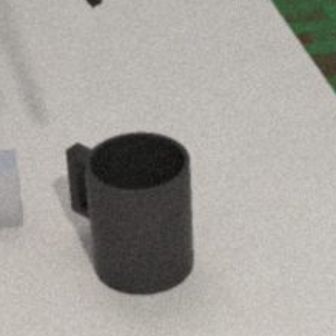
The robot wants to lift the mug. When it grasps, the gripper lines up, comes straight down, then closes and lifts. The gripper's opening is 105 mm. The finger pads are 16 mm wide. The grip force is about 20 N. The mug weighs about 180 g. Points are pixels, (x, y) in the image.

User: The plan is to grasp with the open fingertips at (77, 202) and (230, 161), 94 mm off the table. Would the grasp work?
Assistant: No.
